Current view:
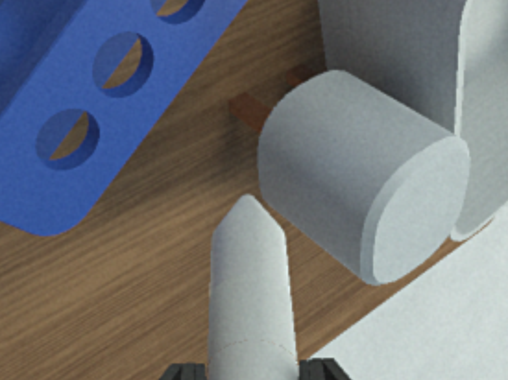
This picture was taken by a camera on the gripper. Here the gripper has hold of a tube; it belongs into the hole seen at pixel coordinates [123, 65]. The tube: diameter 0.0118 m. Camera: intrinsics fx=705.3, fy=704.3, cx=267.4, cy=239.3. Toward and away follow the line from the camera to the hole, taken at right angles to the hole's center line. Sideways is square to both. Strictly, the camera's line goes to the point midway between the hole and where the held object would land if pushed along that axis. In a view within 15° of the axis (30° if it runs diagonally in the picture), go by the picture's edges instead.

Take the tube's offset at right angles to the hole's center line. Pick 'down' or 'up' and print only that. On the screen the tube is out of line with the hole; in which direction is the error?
down
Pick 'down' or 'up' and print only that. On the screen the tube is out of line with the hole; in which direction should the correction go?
up
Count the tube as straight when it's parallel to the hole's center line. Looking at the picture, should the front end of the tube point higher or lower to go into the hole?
lower
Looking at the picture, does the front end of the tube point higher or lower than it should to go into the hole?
higher
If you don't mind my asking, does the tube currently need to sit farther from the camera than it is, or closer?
closer
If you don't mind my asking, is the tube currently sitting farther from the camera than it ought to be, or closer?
farther
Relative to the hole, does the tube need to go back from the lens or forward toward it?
Forward toward the lens, 5 mm.
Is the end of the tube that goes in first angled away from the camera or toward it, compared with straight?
away
